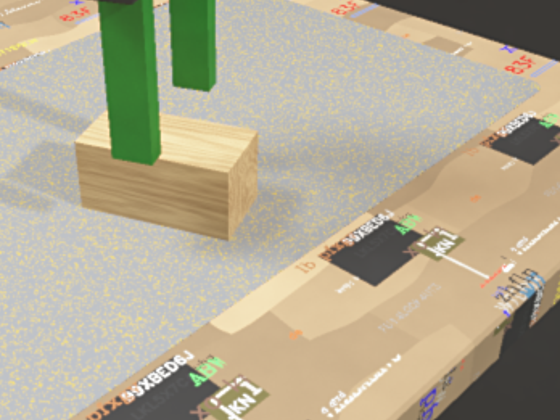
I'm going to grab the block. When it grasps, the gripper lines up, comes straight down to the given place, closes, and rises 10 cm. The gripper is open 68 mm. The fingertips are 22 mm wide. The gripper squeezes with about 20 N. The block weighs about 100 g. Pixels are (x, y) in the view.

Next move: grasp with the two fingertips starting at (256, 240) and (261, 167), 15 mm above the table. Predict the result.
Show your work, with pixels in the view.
Way in: clear.
The fingers overlap it by 28 mm from their tips.
They meet a corner or a slope.
That's too steep for friction to hold.
Answer: It slips out as the fingers close.
